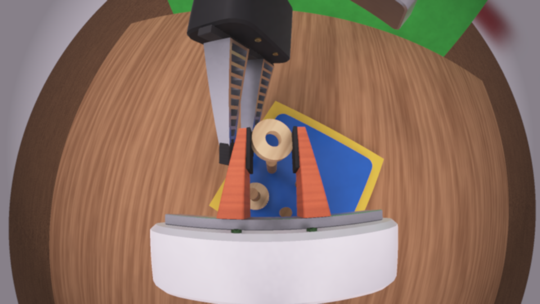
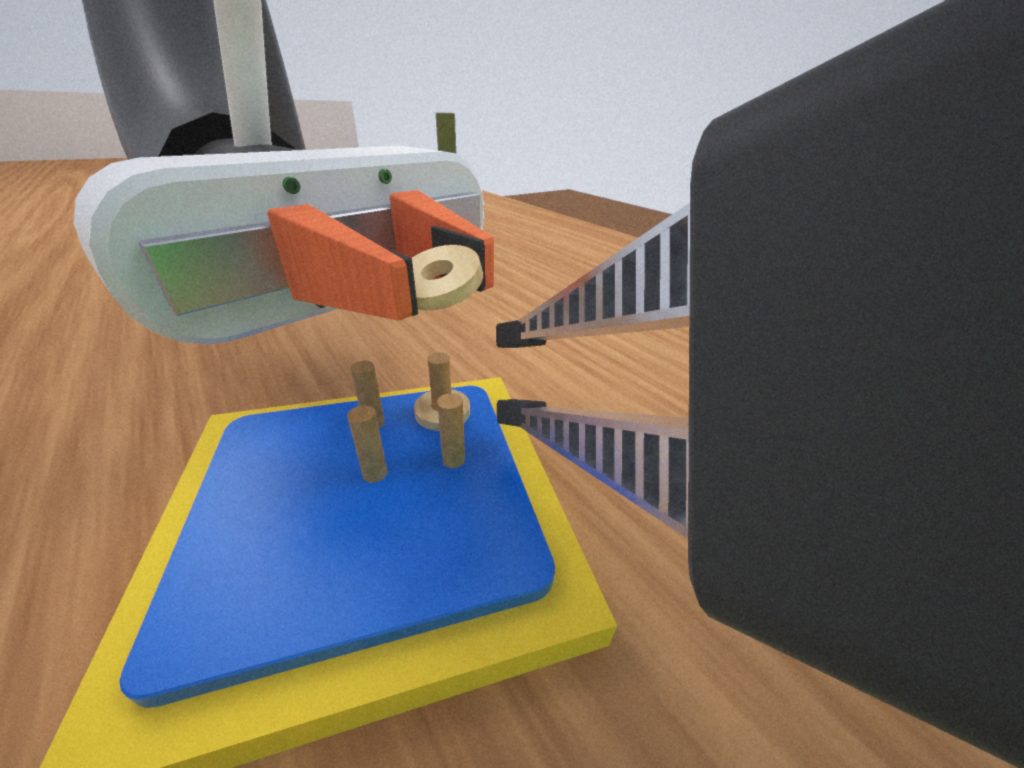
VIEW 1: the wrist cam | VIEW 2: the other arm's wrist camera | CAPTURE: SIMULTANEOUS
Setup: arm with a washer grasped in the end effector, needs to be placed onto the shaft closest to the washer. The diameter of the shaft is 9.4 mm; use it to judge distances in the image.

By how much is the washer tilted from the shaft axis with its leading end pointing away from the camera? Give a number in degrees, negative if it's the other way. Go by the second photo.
+13

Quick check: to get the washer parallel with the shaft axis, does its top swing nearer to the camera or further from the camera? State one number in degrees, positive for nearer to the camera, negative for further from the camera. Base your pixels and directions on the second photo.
-13

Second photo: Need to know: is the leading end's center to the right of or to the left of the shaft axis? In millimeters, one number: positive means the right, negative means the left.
-0.1

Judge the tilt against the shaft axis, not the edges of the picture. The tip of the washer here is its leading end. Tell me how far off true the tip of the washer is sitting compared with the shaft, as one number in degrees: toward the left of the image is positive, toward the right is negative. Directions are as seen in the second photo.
-15°

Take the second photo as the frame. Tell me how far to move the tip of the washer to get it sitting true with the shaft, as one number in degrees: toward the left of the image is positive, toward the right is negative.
15°
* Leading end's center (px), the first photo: [270, 141]
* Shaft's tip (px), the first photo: [271, 160]
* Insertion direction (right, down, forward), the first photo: [0.02, 0.30, 0.95]
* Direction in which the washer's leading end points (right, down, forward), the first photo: [-0.31, 0.30, 0.90]
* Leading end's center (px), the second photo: [442, 283]
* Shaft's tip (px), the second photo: [450, 400]
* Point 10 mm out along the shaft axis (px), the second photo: [448, 378]
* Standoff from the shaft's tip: 45.6 mm
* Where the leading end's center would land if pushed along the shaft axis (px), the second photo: [449, 401]
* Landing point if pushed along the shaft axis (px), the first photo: [271, 160]
